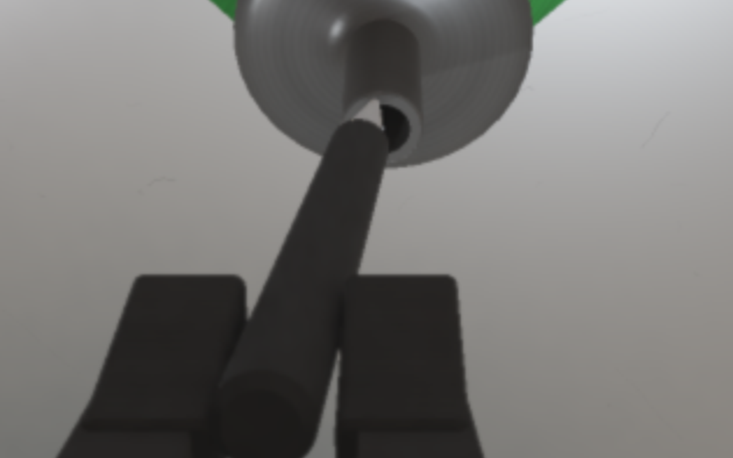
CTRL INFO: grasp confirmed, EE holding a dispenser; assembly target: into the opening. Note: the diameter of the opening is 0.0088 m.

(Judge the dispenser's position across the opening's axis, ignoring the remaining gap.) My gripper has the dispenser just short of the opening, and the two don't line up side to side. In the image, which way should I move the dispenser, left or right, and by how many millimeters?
Right, 1.1 mm

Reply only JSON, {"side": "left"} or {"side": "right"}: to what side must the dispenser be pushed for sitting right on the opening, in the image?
{"side": "right"}

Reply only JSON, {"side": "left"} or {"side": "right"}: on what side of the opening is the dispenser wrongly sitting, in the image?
{"side": "left"}

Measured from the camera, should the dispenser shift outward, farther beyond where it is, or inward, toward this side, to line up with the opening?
Outward

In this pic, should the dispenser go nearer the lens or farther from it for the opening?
Farther

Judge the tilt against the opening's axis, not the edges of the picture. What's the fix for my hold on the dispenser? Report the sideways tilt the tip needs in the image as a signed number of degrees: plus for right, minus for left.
-4°

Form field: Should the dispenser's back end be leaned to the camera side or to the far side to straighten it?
The back end should be leaned 16° to the far side.
